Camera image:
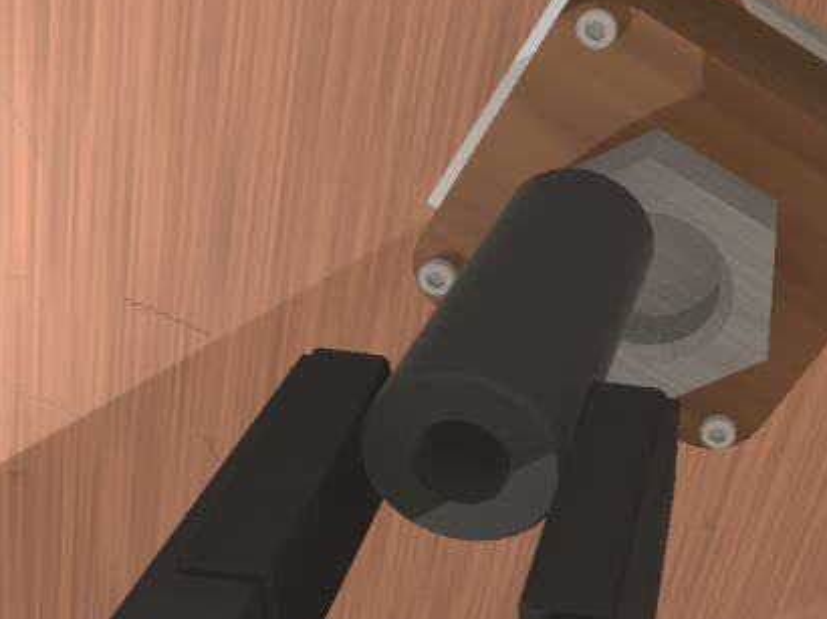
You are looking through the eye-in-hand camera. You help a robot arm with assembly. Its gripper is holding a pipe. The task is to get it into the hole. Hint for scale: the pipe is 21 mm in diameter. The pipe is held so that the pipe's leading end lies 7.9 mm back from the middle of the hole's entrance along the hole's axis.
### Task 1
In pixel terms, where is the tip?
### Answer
(577, 238)
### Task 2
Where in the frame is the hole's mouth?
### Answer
(646, 290)
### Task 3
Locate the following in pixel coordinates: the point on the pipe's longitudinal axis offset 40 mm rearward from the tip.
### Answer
(483, 419)
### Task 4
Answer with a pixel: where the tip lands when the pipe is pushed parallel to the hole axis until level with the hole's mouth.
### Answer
(587, 212)
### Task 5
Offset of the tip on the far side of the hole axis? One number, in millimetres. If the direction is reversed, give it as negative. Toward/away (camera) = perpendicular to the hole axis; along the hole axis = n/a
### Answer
-9.5
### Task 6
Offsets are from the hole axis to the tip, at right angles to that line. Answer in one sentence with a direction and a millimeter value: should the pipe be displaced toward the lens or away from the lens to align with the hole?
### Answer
It should be displaced 9.5 mm away from the lens.
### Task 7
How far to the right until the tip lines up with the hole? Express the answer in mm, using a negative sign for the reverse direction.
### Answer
+11.2
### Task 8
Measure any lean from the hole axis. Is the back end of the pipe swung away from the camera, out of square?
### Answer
Yes
